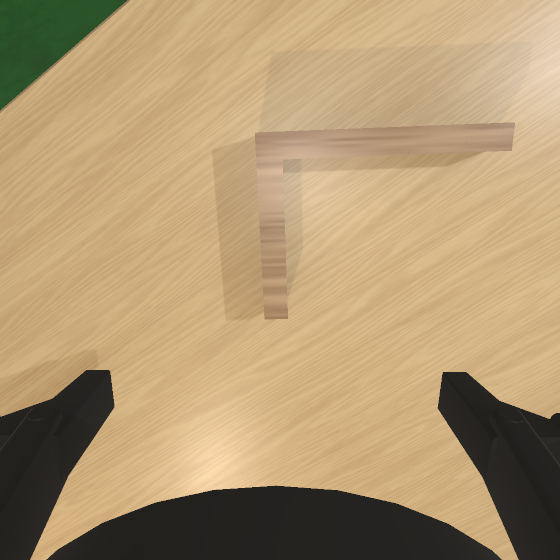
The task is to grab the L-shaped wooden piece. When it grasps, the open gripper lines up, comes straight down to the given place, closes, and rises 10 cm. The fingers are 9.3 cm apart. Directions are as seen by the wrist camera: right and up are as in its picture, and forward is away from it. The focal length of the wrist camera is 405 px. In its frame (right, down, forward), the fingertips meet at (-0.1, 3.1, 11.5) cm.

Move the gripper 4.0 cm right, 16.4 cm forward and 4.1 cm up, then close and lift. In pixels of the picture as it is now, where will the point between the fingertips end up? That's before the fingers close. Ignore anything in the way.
(335, 265)

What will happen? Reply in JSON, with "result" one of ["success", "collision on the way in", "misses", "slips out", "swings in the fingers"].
{"result": "collision on the way in"}
